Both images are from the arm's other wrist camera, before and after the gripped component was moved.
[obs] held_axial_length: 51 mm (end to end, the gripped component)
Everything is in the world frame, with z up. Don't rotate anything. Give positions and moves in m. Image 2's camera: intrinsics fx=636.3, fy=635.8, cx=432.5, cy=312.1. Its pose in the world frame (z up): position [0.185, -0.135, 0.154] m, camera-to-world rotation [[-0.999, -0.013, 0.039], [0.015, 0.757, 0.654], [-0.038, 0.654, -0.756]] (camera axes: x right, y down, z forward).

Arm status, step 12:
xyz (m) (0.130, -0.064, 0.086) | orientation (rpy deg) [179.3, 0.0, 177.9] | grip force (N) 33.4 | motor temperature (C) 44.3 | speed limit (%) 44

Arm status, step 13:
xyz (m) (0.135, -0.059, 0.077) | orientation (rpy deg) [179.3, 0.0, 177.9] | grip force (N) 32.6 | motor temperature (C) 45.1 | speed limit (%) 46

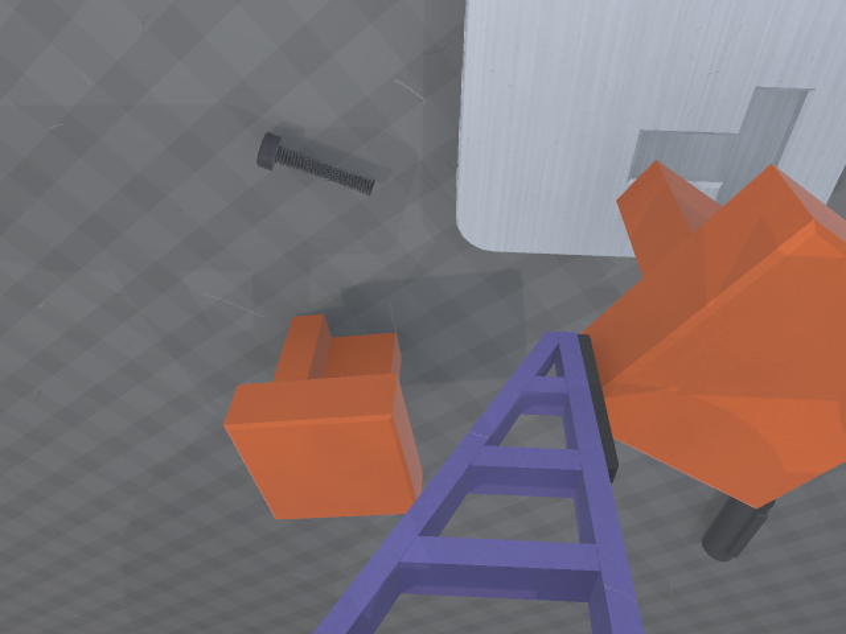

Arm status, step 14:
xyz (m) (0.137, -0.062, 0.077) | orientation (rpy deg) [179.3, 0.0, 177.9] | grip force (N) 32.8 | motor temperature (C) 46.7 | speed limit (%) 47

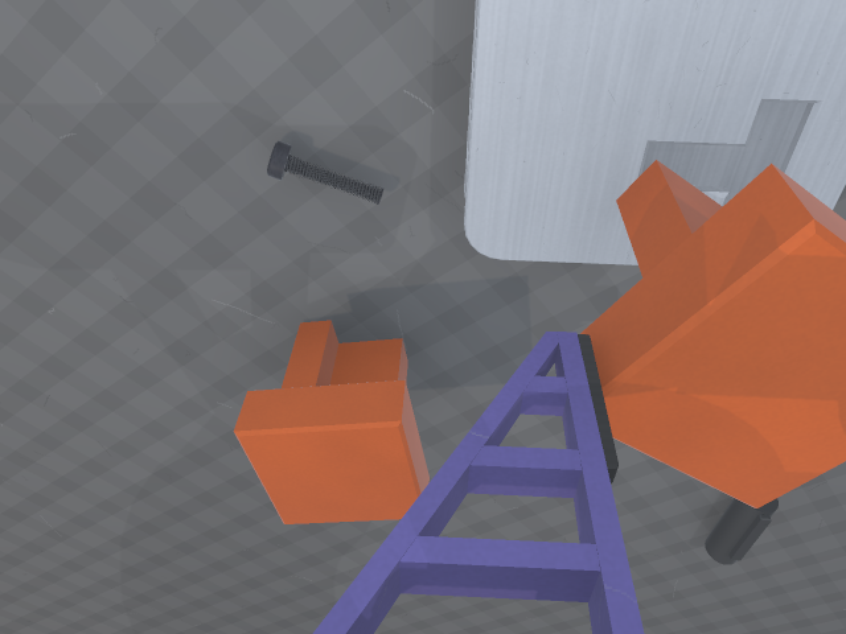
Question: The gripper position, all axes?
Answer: (0.137, -0.062, 0.077)
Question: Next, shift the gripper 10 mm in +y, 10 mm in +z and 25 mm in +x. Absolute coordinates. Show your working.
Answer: Now at (0.137, -0.062, 0.077)
Move by (0.025, 0.010, 0.010)
x: 0.137 + 0.025 = 0.162
y: -0.062 + 0.010 = -0.052
z: 0.077 + 0.010 = 0.087
Answer: (0.162, -0.052, 0.087)
